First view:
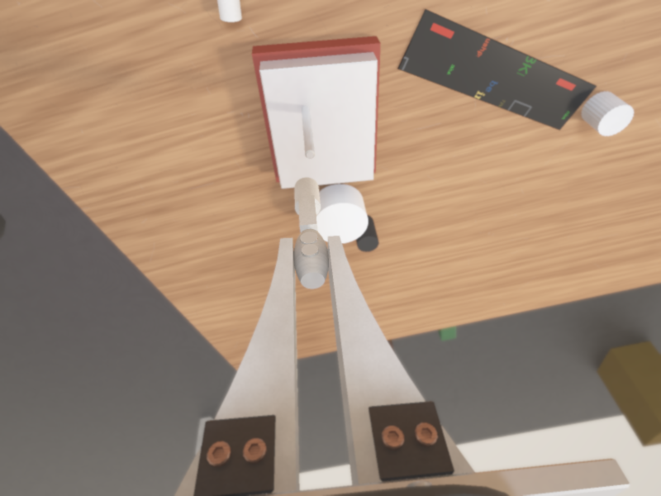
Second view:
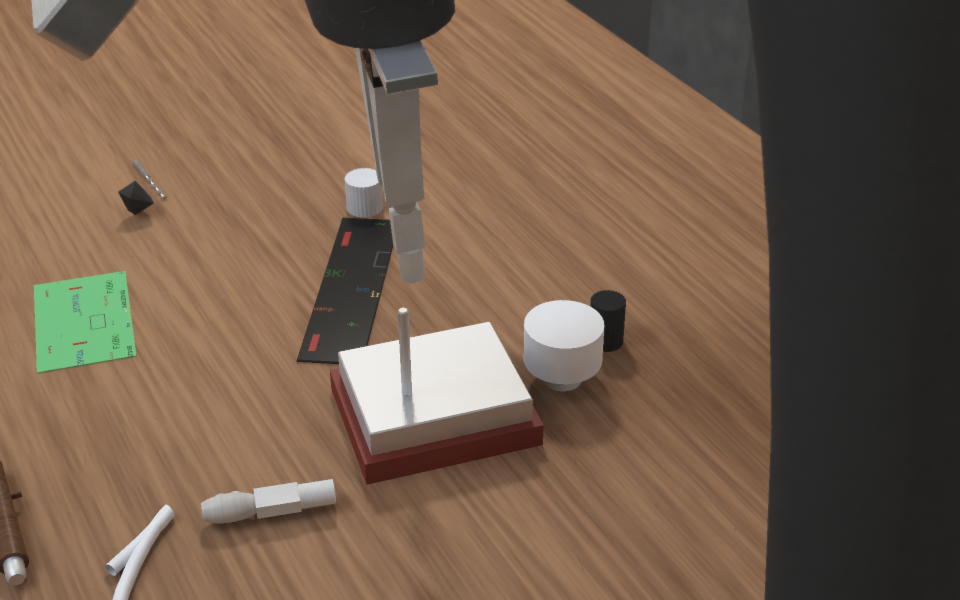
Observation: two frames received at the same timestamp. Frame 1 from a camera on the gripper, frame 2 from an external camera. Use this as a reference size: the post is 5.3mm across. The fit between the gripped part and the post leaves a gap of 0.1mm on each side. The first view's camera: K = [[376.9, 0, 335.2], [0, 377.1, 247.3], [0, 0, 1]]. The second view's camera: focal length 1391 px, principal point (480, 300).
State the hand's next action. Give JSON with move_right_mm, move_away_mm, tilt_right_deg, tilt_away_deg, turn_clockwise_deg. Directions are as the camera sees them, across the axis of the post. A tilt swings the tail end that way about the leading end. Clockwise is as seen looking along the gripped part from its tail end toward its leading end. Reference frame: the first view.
{"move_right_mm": 3.3, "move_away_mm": -4.8, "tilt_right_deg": 0, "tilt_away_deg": 4, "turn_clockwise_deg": 0}
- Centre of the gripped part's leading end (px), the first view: (306, 187)
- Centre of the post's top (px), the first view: (310, 155)
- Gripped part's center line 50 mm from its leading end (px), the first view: (311, 255)
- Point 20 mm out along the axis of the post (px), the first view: (312, 177)
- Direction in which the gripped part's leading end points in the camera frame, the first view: [-0.09, -0.67, 0.74]
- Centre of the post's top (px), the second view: (403, 310)
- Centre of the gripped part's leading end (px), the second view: (412, 276)
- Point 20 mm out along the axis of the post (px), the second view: (401, 276)
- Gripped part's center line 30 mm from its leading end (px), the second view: (406, 224)
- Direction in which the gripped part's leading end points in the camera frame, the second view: [0.07, 0.79, 0.61]
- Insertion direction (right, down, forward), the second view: [0.01, 0.81, 0.59]
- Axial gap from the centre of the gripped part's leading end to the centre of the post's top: 21.5 mm
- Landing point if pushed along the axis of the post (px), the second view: (414, 312)
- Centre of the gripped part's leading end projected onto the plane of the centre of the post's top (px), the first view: (304, 163)

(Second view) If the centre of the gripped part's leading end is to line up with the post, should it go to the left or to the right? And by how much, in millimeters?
Left, 5.5 mm
